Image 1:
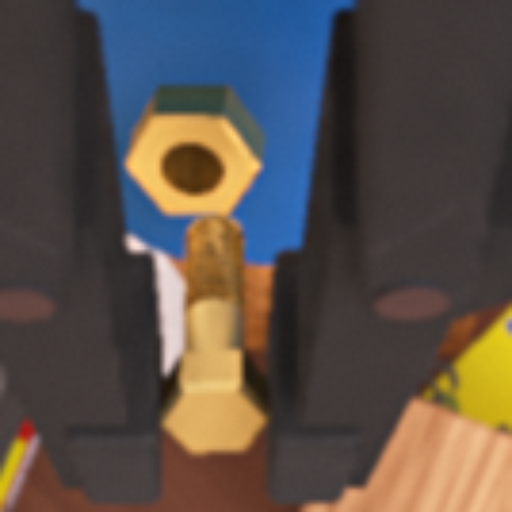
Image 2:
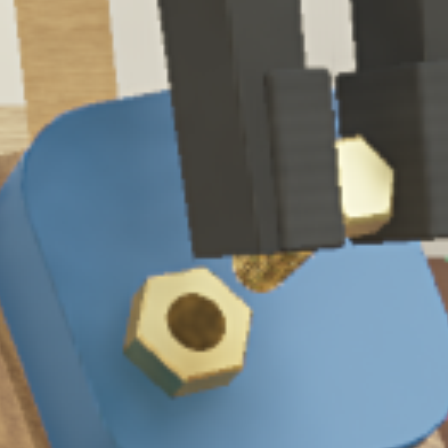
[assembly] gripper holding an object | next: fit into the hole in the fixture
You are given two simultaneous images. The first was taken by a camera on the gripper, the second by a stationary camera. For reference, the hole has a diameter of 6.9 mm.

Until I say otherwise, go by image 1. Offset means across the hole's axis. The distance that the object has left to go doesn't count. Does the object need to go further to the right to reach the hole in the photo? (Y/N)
N

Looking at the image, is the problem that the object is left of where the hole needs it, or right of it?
It's right of it.

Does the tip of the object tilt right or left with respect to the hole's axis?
Left

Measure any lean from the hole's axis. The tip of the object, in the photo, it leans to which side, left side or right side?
left

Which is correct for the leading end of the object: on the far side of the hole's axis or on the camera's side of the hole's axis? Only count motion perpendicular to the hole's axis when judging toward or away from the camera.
Camera's side

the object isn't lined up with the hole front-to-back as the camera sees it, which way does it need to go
back, away from the camera
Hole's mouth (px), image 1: (192, 169)
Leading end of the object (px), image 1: (214, 236)
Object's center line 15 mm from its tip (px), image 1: (214, 349)
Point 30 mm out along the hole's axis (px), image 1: (153, 386)
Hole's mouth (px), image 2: (196, 322)
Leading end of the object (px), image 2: (256, 269)
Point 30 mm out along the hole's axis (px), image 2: (288, 213)
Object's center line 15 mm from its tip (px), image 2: (318, 213)
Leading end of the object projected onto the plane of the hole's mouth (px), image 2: (223, 307)
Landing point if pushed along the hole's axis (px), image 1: (226, 161)

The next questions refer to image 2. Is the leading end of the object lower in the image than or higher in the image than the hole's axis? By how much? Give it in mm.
2.4 mm higher

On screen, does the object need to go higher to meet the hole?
No
